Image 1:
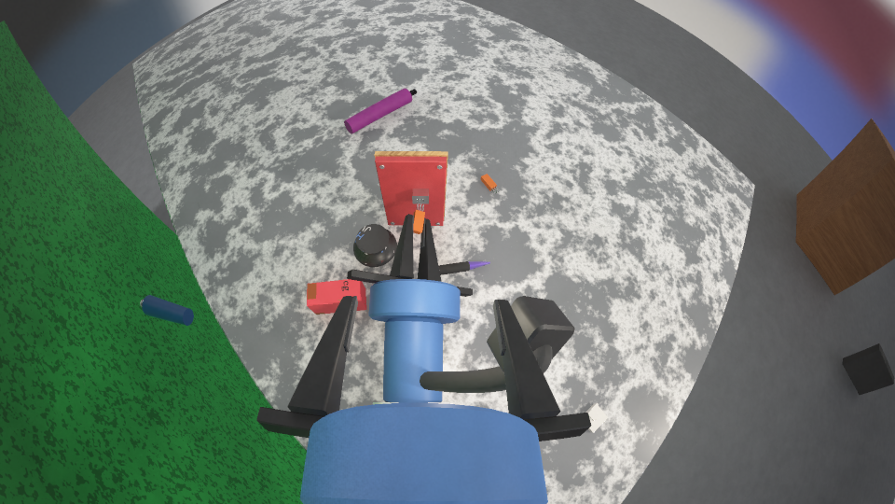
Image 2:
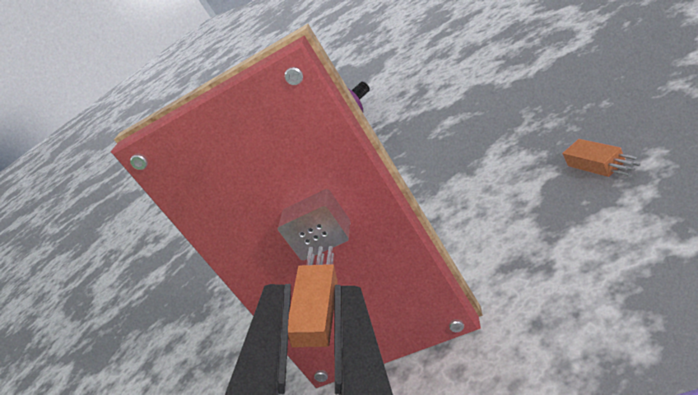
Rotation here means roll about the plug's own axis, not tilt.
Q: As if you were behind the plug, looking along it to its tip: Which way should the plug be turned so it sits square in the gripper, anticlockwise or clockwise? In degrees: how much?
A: 11 degrees clockwise
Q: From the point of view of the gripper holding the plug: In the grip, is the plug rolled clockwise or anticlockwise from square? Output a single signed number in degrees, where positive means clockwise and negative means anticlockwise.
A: -11
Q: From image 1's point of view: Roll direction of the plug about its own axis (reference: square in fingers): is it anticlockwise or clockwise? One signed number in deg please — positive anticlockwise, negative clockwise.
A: 11
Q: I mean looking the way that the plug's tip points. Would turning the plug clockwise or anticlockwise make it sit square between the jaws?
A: clockwise
